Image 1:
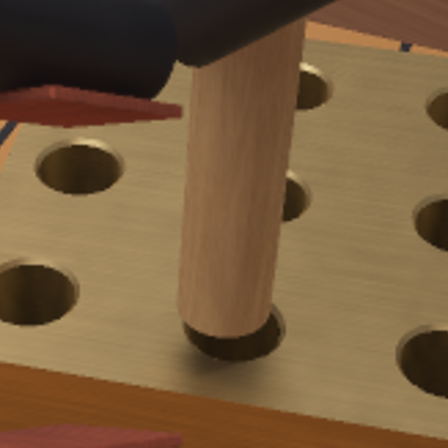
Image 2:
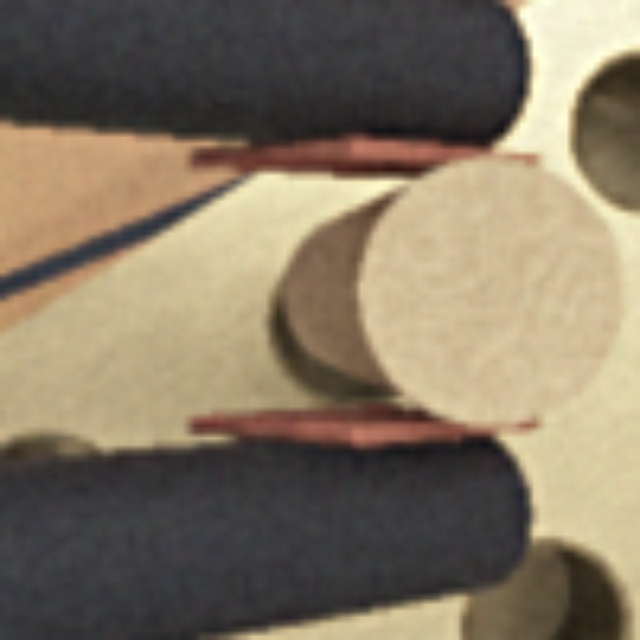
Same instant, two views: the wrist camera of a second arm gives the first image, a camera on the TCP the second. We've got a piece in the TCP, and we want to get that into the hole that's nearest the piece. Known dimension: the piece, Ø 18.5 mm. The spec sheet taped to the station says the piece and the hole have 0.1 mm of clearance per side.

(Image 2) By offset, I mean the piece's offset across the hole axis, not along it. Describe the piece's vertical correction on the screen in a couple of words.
Move it down

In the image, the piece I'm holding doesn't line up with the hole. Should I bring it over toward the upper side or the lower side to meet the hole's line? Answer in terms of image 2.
lower

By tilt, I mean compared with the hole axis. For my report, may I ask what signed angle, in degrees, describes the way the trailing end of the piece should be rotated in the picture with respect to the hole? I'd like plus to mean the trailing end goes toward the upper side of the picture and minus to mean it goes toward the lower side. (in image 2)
+2°
